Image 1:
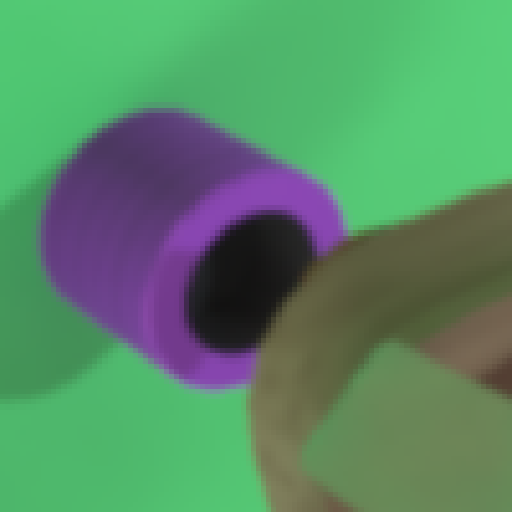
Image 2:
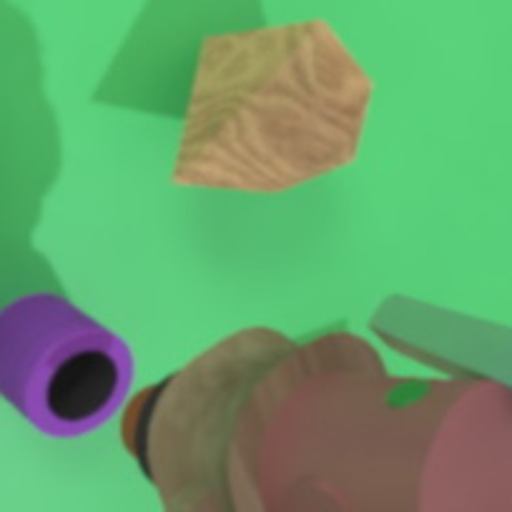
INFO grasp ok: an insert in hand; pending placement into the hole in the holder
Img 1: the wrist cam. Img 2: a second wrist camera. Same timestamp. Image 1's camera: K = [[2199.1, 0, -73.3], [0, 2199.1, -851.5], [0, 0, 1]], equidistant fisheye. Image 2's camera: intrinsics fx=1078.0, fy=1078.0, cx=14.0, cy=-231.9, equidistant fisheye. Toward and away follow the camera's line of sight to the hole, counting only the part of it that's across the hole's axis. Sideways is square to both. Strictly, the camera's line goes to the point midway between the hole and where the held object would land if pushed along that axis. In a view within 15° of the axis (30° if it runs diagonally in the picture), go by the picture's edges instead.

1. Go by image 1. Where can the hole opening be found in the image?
(252, 283)
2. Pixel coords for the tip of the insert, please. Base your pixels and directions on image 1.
(371, 301)
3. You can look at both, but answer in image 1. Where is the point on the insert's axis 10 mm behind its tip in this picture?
(428, 355)
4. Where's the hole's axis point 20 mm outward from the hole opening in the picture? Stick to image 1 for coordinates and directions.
(430, 390)
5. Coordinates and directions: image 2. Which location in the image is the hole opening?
(82, 386)
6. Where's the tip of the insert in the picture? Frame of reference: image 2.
(152, 422)
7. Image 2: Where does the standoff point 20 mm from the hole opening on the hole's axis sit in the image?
(163, 449)
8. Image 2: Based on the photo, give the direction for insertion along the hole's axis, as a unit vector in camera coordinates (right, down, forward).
[-0.46, 0.05, 0.89]
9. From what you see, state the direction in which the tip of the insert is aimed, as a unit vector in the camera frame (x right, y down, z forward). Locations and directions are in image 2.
[-0.52, 0.33, 0.79]
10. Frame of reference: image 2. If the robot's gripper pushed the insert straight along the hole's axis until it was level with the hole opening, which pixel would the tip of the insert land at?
(103, 385)
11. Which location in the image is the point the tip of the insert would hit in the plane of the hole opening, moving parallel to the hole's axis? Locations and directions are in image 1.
(262, 238)
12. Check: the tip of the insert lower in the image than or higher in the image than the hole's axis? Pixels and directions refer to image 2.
higher
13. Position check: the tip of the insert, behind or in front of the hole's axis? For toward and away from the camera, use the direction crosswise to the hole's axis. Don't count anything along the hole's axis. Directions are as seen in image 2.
behind
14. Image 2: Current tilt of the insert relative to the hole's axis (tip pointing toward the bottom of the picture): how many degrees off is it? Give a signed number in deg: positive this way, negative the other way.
15
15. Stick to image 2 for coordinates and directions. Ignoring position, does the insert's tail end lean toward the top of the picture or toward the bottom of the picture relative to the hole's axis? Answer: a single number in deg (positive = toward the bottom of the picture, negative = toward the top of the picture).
-15
